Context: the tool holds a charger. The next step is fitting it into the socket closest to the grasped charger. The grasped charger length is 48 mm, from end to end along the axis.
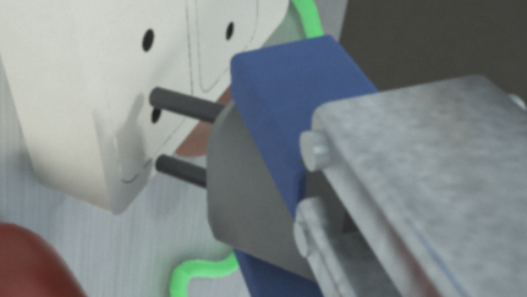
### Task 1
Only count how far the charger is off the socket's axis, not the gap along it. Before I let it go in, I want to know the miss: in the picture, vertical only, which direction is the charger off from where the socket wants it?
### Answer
Down
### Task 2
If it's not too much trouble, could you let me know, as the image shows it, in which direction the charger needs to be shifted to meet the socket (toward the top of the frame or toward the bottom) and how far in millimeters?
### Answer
Toward the top of the frame, 10.6 mm
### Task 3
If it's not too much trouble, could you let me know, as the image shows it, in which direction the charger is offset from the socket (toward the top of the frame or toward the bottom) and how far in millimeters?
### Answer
Toward the bottom of the frame, 10.6 mm
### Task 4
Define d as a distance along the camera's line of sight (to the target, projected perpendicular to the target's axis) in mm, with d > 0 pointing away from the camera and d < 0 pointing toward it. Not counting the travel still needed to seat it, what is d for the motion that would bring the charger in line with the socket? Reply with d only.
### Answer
-4.1
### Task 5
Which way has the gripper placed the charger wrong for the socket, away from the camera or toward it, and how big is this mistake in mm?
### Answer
Away from the camera, 4.1 mm.
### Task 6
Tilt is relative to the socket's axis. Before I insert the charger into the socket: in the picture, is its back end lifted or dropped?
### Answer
Dropped
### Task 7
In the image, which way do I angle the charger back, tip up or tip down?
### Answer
Tip down
